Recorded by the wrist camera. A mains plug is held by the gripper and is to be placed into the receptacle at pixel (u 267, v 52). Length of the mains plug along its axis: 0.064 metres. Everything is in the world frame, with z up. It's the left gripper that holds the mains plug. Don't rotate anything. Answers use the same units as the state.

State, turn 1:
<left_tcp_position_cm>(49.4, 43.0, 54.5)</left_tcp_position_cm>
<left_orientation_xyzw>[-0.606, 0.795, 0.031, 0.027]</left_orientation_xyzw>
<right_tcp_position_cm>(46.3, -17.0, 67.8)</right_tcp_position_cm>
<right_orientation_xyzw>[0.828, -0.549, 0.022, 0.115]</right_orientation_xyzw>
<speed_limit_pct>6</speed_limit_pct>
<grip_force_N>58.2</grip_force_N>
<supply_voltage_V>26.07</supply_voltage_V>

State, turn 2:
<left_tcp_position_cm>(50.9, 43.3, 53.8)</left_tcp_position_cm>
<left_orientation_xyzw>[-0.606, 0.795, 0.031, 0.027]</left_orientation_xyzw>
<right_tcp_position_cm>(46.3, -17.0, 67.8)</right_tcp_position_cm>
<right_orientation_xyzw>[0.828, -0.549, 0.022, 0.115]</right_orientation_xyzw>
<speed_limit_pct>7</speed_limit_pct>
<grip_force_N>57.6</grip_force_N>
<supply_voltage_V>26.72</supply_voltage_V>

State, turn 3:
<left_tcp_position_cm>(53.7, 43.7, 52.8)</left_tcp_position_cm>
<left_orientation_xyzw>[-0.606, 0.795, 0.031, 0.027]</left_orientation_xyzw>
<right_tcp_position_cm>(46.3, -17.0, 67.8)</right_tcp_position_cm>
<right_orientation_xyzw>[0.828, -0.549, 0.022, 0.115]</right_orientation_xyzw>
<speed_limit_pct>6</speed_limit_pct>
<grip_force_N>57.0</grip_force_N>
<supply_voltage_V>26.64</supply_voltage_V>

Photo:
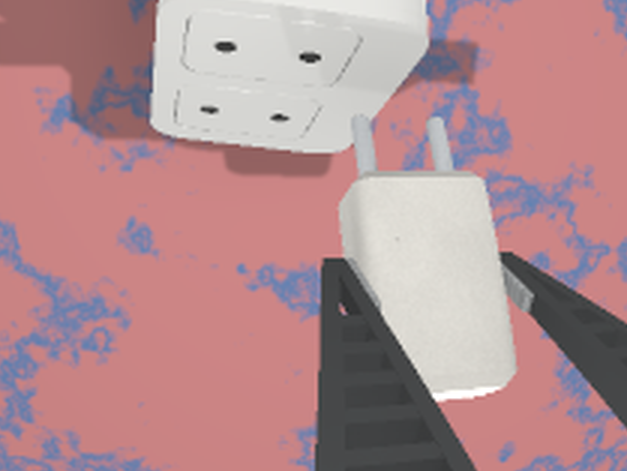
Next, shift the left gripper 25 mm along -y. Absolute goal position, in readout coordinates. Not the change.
(53.7, 41.2, 52.8)

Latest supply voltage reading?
26.64 V
